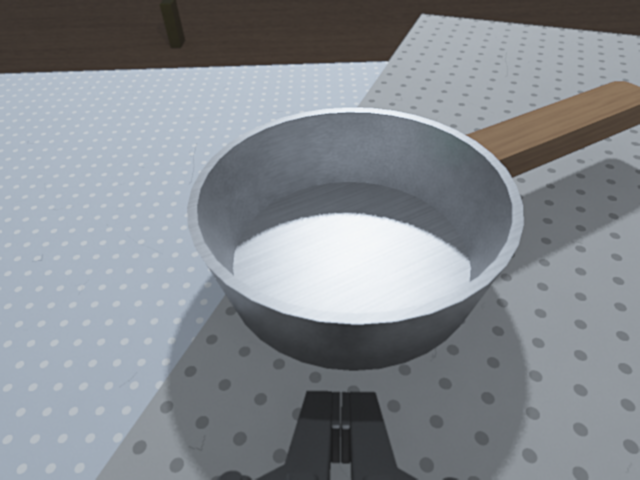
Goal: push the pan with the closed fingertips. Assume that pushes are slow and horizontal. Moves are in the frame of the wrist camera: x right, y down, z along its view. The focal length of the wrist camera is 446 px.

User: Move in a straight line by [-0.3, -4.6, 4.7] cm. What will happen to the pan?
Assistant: It slides, and turns clockwise by about 15° (seen from above).
